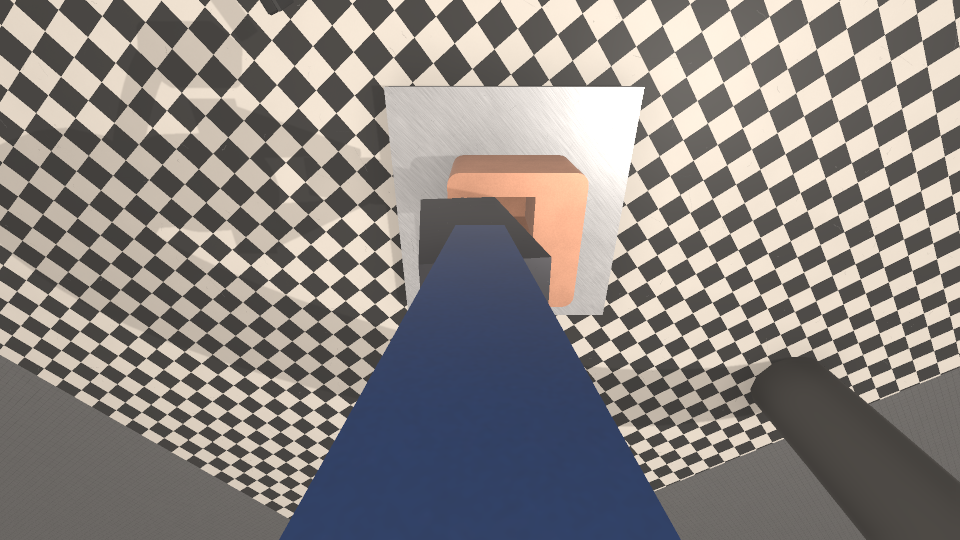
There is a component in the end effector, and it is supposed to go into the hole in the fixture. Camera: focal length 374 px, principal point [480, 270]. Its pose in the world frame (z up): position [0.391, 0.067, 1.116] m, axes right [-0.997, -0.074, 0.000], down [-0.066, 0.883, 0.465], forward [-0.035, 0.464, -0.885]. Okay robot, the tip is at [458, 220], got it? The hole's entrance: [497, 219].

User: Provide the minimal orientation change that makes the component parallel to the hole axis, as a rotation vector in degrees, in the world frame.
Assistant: [-7, 8, 0]

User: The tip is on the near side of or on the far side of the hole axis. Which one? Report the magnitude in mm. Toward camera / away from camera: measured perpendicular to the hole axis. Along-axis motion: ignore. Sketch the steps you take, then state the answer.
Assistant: Tip at [458, 220], hole at [497, 219]
Gap along the axis ≈ 5.8 mm
Pushed straight in, it lands at [459, 217]
Its miss has a component of 2.2 px to the near side
Scale that way ≈ 1.65 px/mm
Offset = 2.2 / 1.65 = 1.3 mm
Final answer: 1.3 mm to the near side

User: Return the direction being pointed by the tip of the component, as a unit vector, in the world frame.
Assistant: [0.13, 0.11, -0.98]

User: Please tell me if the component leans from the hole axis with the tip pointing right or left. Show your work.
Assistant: Tip at [458, 220]
10 mm back along its center line: [460, 225]
If it were straight, that would be at [457, 227]
The difference has a component of 2.6 px right
At about 1.87 px/mm, that's 2.6 / 1.87 = 1.4 mm
Its back end leans asin(1.4 / 10) = 8° that way, so its tip points left
Final answer: left

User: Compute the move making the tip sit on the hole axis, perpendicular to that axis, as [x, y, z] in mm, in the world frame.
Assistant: [-22.2, 0.0, 0.0]

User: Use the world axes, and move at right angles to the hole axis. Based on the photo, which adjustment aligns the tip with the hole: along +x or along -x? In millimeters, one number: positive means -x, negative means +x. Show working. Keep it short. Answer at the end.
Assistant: Move right ≈ 22.1 mm, along [-1.00, -0.06, 0.00]
Move to the far side ≈ 1.4 mm, along [-0.06, 1.00, 0.00]
x: 22.1 × -1.0 + 1.4 × -0.06 = -22.2 mm
Final answer: 22.2
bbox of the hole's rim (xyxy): [460, 197, 535, 241]
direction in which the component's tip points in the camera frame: [-0.14, -0.37, 0.92]
